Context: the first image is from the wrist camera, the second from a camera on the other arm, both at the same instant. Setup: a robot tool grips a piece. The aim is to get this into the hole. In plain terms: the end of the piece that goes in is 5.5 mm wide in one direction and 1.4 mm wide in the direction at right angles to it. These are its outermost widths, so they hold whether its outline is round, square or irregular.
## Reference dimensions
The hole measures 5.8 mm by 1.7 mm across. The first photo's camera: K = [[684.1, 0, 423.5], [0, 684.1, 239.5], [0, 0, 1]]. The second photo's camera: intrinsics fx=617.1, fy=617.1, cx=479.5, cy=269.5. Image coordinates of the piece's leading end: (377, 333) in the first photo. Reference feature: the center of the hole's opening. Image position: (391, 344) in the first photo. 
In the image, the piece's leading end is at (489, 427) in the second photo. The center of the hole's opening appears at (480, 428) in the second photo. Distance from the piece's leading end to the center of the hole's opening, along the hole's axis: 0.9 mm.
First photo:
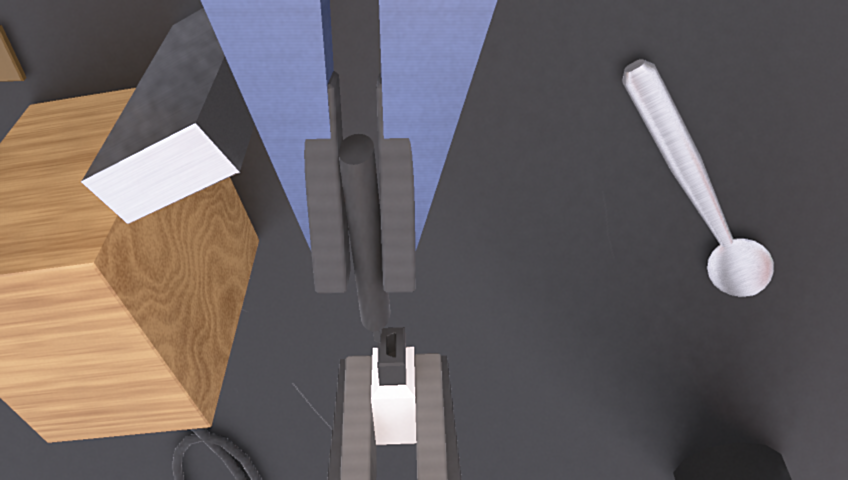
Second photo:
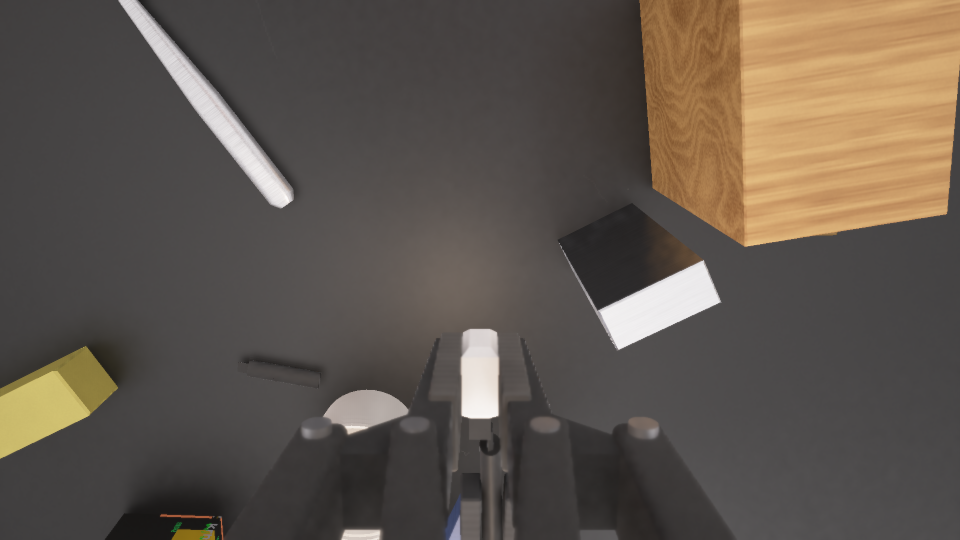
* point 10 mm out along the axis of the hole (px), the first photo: (388, 307)
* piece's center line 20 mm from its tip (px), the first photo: (368, 250)
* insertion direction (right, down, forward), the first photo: [0.02, 0.76, 0.65]
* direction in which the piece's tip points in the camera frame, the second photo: [-0.02, -0.92, -0.39]
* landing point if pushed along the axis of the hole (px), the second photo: (490, 423)
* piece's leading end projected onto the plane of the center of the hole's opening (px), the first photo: (378, 336)

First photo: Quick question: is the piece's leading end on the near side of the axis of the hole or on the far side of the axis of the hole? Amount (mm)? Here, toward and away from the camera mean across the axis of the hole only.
2.3 mm to the far side

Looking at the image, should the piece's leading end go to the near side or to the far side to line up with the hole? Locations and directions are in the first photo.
near side

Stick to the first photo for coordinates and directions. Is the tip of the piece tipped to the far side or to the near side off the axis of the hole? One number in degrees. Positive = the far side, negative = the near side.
-2.2

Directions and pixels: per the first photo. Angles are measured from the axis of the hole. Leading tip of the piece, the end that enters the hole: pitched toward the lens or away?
Toward the lens

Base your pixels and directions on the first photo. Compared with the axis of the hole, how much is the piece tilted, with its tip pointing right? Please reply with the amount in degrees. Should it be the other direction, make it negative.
1.2

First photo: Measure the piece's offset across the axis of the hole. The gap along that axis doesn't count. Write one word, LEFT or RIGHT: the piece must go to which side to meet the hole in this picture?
RIGHT

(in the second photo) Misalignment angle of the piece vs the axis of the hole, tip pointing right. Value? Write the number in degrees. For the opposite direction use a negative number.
-1.3

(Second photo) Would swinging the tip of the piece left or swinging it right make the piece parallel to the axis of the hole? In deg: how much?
1.3 degrees right

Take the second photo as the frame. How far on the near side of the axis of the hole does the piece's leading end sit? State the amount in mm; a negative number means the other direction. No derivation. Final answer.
-2.1
